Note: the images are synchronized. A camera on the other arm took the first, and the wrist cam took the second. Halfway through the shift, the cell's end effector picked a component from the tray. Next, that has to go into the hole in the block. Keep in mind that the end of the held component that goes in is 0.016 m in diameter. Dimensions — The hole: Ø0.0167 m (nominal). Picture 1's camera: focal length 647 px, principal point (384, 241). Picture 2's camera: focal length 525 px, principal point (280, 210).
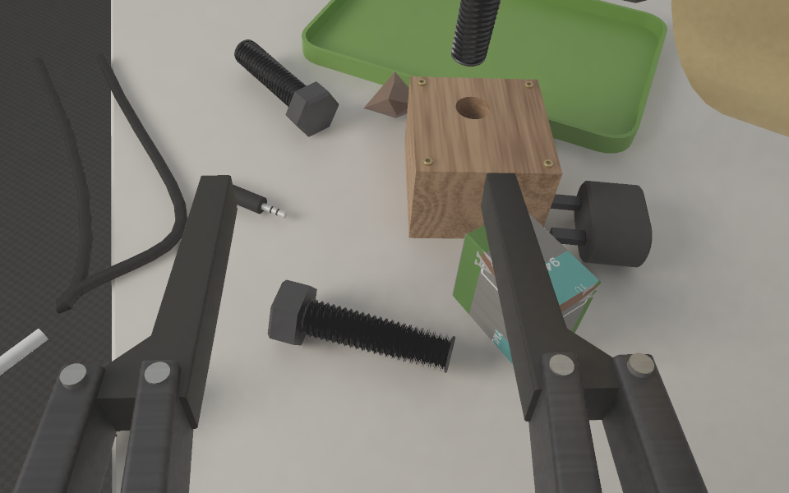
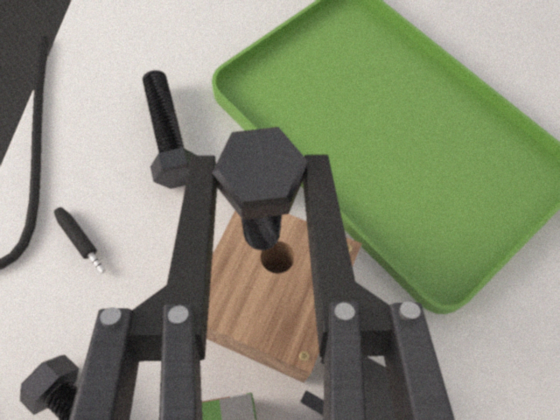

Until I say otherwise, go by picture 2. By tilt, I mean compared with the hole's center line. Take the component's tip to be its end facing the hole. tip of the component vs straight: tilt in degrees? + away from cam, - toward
+5°

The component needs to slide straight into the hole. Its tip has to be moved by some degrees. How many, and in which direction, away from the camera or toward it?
5 degrees, toward the camera.

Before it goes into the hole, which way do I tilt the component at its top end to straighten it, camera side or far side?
Far side

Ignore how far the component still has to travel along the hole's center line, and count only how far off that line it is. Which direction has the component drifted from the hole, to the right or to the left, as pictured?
It has drifted to the left.

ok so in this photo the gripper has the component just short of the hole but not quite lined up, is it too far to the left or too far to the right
too far to the left
